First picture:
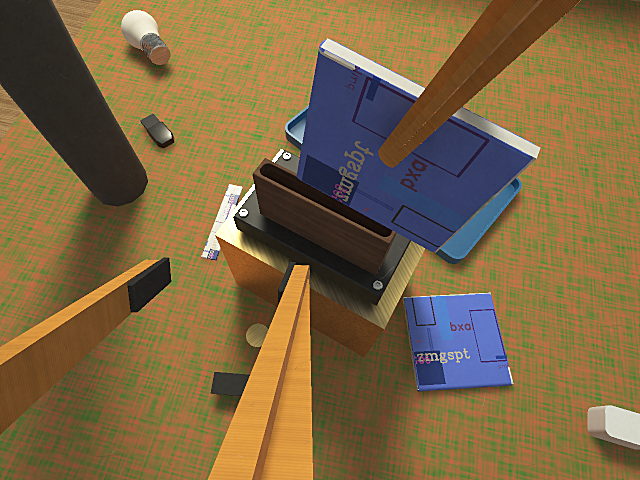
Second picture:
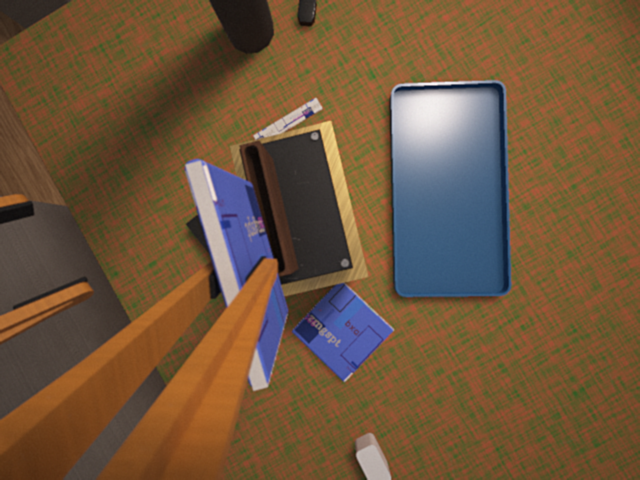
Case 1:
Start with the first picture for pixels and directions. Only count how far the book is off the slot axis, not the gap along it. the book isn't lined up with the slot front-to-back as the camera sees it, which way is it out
forward, toward the camera
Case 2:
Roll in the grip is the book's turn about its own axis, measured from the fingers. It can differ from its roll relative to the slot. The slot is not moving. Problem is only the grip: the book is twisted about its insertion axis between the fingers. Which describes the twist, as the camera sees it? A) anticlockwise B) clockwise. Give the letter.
A
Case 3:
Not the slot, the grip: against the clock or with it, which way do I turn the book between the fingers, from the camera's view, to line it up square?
with
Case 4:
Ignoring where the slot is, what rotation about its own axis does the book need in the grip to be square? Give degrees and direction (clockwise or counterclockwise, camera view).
17° clockwise
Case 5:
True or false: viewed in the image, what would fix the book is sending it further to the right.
False
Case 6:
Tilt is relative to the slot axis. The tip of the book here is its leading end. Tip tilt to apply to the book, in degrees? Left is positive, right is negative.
-7°
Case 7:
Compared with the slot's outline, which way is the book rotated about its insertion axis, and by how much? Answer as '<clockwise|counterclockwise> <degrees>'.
counterclockwise 2
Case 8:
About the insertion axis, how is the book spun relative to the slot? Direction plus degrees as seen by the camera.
CCW 2°
